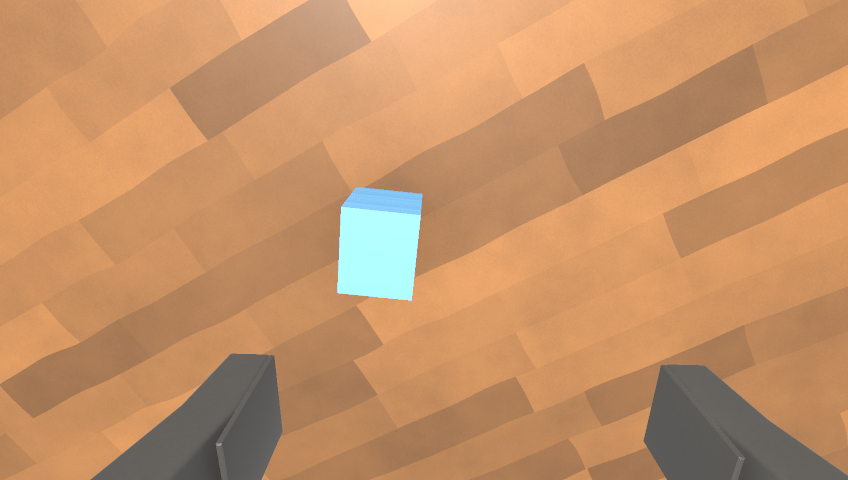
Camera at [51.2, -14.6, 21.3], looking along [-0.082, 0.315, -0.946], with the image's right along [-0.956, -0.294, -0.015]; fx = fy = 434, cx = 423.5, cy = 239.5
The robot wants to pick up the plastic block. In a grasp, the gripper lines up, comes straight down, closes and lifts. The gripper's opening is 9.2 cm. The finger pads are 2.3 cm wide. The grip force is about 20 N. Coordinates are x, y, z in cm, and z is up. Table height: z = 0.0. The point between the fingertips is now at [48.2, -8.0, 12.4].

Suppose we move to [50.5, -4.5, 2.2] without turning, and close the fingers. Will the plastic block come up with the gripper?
No

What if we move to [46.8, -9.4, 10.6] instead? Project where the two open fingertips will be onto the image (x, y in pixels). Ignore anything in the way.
[359, 327] and [690, 335]

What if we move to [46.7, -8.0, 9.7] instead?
[356, 349] and [655, 356]

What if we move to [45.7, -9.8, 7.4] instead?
[407, 275] and [671, 282]

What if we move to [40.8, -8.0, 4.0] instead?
[504, 311] and [711, 316]
